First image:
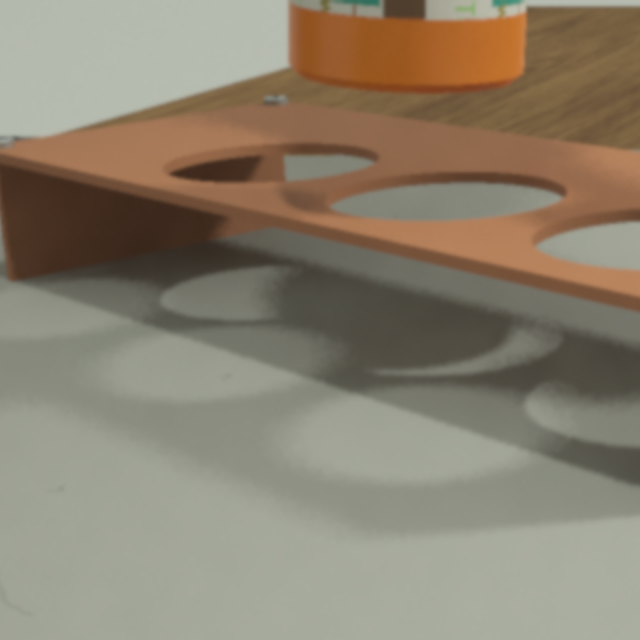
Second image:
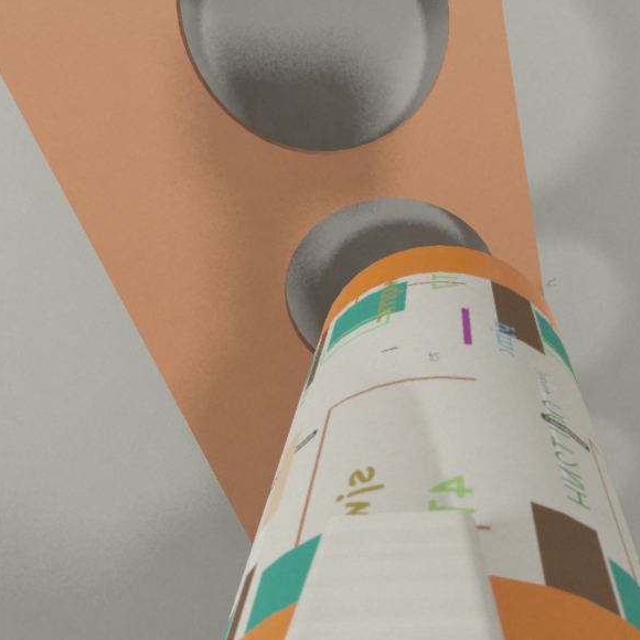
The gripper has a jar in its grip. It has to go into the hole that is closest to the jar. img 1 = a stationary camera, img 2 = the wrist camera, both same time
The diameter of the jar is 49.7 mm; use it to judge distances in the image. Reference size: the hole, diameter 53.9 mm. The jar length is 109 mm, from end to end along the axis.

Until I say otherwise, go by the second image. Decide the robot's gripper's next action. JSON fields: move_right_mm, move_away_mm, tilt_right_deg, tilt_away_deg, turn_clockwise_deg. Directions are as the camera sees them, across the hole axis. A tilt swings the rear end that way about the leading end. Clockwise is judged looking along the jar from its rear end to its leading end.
{"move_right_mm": -10.2, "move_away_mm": 2.5, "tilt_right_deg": 3, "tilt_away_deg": 4, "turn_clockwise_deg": 0}
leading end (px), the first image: (405, 74)
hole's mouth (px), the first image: (446, 194)
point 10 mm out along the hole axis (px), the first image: (444, 149)
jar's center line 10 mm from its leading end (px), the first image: (406, 26)
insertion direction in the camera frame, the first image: [0.03, 0.93, 0.36]
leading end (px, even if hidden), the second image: (440, 351)
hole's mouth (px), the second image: (393, 299)
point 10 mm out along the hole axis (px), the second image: (393, 320)
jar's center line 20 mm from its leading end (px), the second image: (440, 407)
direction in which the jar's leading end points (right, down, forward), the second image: [0.01, -0.45, 0.89]
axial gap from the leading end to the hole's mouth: 27.3 mm
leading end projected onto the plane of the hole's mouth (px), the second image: (433, 288)
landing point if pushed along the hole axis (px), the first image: (412, 202)
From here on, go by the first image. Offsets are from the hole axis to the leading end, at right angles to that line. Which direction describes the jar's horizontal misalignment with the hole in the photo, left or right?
Left
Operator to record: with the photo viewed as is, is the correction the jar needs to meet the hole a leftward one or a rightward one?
Rightward
